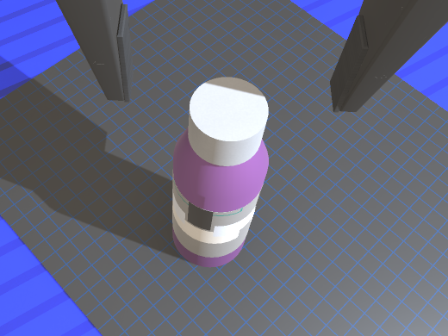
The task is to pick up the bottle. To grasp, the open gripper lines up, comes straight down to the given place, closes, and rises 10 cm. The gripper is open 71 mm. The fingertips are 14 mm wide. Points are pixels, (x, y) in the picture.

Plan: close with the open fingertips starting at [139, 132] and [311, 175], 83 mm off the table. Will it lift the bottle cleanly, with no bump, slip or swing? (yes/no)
yes
